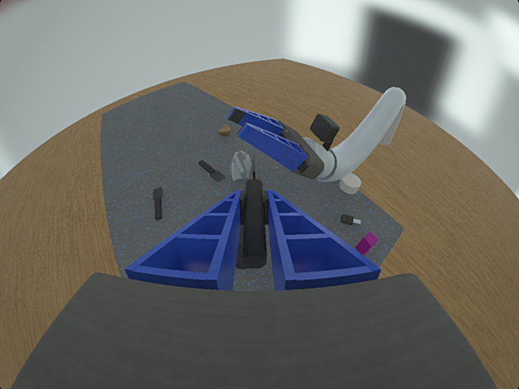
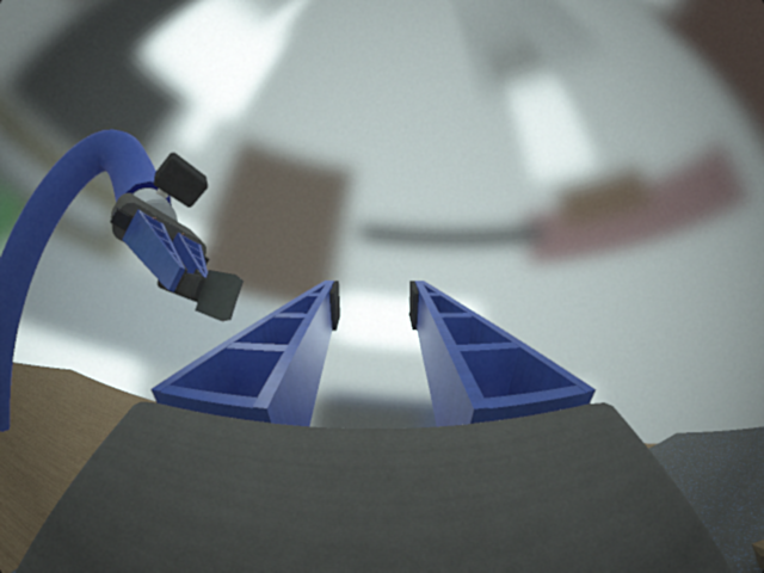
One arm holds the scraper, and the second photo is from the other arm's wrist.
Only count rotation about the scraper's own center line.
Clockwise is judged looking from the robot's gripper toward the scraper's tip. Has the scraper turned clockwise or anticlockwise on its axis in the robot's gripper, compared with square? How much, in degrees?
0°
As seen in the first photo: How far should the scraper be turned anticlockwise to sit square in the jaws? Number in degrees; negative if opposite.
0
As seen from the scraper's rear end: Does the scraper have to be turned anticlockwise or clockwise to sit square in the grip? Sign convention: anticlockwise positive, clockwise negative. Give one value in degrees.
0
